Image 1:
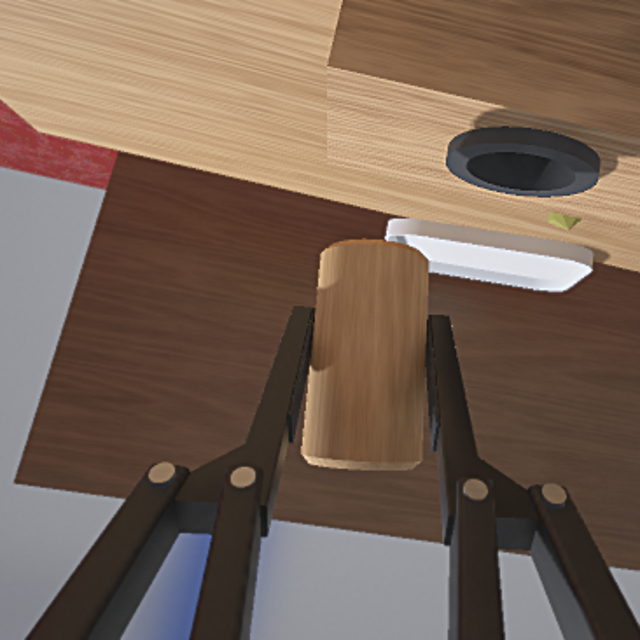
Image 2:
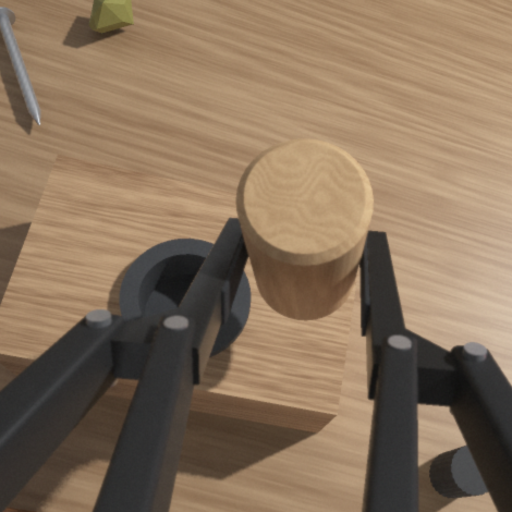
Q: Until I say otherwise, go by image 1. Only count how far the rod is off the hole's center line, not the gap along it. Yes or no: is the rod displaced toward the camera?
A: Yes
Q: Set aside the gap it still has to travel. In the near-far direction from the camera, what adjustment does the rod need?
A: Move it farther from the camera.
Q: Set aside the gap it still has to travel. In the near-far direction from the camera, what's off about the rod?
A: It's too near the camera.
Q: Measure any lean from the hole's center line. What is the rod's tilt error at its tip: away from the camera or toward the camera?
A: The tip is off by 5° away from the camera.
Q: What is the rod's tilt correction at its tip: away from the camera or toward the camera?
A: The tip needs 5° toward the camera.
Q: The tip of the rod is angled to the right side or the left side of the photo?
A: It is angled to the left side.
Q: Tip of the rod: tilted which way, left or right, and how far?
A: 8° to the left
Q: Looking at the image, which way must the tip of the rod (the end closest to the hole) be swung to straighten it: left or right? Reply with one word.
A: right
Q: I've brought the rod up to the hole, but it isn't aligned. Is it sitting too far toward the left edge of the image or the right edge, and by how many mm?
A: The left edge, 38 mm
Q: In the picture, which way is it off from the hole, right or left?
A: left
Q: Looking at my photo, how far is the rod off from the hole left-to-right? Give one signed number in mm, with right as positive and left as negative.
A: -38 mm
